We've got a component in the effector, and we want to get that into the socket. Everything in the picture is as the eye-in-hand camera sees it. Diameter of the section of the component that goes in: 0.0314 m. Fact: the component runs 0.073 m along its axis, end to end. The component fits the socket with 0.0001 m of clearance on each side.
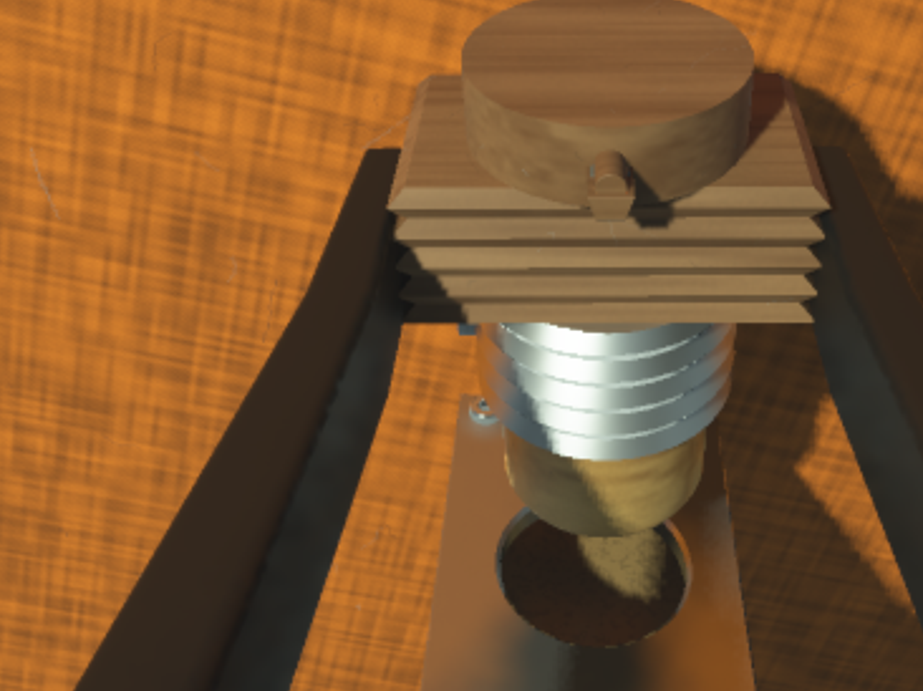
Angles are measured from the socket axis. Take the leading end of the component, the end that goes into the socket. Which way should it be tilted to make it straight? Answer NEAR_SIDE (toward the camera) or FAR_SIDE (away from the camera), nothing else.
NEAR_SIDE
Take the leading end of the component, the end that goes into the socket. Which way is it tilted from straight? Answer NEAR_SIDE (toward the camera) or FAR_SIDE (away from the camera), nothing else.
FAR_SIDE
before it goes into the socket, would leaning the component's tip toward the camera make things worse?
no
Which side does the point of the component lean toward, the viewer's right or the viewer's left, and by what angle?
The viewer's right, 4°
